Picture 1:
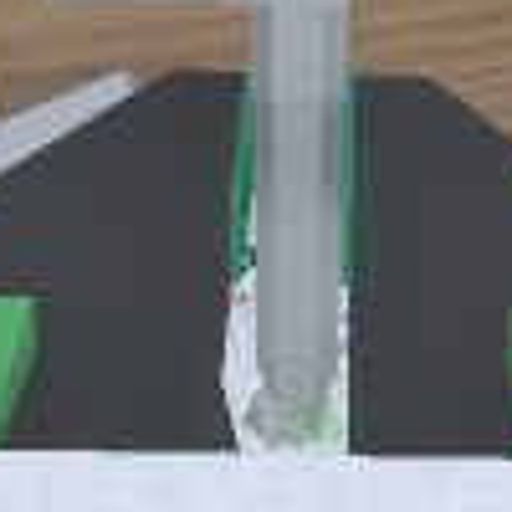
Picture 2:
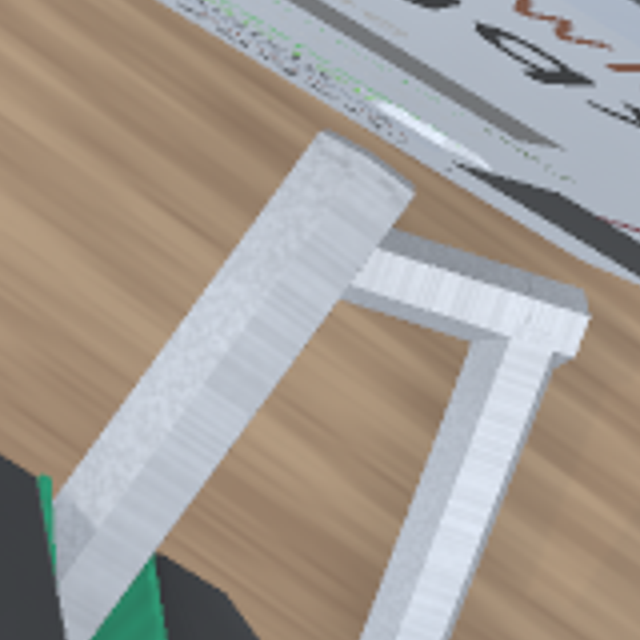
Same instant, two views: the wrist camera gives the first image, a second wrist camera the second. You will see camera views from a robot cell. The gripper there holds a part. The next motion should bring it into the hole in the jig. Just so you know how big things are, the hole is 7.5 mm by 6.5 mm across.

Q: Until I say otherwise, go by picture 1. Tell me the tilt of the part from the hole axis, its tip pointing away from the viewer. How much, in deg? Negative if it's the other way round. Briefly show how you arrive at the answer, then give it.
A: Tip at (297, 376)
30 mm back along its center line: (298, 129)
If it were straight, that would be at (265, 111)
The difference has a component of 20.9 px toward the viewer
At about 9.2 px/mm, that's 20.9 / 9.2 = 2.3 mm
Its tail end leans asin(2.3 / 30) = 4° that way, so its tip points away from the viewer
So: 4
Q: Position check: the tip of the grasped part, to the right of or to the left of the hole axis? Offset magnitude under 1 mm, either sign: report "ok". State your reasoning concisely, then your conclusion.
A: Tip at (297, 376), hole at (285, 406)
Gap along the axis ≈ 2.8 mm
Pushed straight in, it lands at (299, 397)
Its miss has a component of 15.1 px to the right
Scale that way ≈ 11.75 px/mm
Offset = 15.1 / 11.75 = 1.3 mm
So: Right
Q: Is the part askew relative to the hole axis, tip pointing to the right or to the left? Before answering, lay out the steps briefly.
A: Tip at (297, 376)
30 mm back along its center line: (298, 129)
If it were straight, that would be at (265, 111)
The difference has a component of 29.8 px to the right
At about 13.66 px/mm, that's 29.8 / 13.66 = 2.2 mm
Its tail end leans asin(2.2 / 30) = 4° that way, so its tip points to the left
So: Left
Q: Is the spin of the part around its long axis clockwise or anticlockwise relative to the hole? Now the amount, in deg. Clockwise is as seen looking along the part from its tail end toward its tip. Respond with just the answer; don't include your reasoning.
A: 16° clockwise
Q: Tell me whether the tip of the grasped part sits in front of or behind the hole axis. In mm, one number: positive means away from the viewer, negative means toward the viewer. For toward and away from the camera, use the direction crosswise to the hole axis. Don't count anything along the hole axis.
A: 0.6
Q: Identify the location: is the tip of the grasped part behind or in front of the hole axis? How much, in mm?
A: 0.6 mm behind
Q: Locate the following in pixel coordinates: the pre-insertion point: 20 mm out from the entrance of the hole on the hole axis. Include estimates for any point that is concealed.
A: (264, 241)
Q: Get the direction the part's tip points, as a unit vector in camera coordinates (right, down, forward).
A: [-0.03, 0.79, 0.62]
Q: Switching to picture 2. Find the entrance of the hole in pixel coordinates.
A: (423, 129)
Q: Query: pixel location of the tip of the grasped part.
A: (370, 160)
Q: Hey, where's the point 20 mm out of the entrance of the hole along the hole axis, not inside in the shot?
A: (219, 437)
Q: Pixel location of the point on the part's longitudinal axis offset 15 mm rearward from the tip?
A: (206, 385)
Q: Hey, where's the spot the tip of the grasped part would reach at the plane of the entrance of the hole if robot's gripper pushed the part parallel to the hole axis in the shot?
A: (400, 115)
